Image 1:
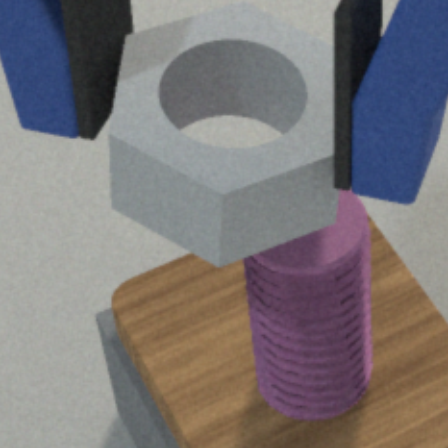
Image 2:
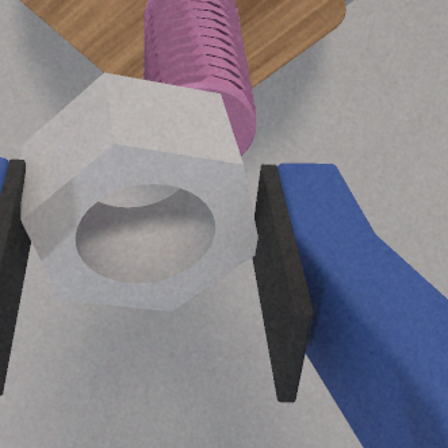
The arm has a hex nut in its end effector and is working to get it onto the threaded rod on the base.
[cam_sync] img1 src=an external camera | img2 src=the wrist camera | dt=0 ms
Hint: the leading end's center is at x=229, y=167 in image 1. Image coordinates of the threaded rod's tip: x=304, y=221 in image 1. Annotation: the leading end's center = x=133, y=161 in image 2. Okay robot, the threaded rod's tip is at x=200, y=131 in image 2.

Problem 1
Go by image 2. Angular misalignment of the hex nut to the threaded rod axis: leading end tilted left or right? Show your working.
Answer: Leading end at x=133, y=161
10 mm back along its center line: x=140, y=203
If it were straight, that would be at x=133, y=203
The difference has a component of 7.5 px right
At about 6.5 px/mm, that's 7.5 / 6.5 = 1.2 mm
Its rear end leans asin(1.2 / 10) = 7° that way, so its leading end points left
Answer: left

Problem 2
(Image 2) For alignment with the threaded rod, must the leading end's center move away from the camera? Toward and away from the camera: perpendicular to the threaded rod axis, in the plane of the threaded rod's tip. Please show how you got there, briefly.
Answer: Image 2: leading end at x=133, y=161, threaded rod at x=200, y=131
Image 1: leading end at x=229, y=167, threaded rod at x=304, y=221
Let g be the gap along the axis, d the offset away from image 2's camera, and s the offset to the right in image 2
s ≈ -11.3 mm
In image 2 it looks 3.9 mm out along the axis: 0.62 g + 0.79 d + 0.05 s = 3.9
In image 1 it looks 8.8 mm out along the axis: 0.64 g - 0.74 d - 0.22 s = 8.8
Solving: g = 8.6 mm, d = -1.1 mm
Answer: yes

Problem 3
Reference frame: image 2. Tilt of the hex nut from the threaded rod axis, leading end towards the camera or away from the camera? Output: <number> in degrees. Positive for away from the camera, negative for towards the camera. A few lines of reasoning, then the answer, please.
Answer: If it were straight, the hex nut would be seen about 40° from end-on
It's seen about 41° from end-on
Its rear end leans 41 - 40 = 1° away from the camera, so its leading end points towards the camera
Answer: -1
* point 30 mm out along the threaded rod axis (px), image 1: x=295, y=82
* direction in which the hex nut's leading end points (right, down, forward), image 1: [-0.17, 0.67, 0.72]
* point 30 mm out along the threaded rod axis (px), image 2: x=211, y=260
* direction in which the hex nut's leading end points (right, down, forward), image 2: [-0.10, -0.65, 0.75]
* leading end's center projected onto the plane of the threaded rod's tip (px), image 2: x=134, y=129
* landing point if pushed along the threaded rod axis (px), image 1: x=234, y=205

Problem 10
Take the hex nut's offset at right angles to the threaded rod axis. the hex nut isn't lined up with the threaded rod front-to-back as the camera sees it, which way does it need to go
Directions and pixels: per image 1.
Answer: forward, toward the camera

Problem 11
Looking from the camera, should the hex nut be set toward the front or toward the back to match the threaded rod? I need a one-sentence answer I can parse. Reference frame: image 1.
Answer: It should be set toward the front.
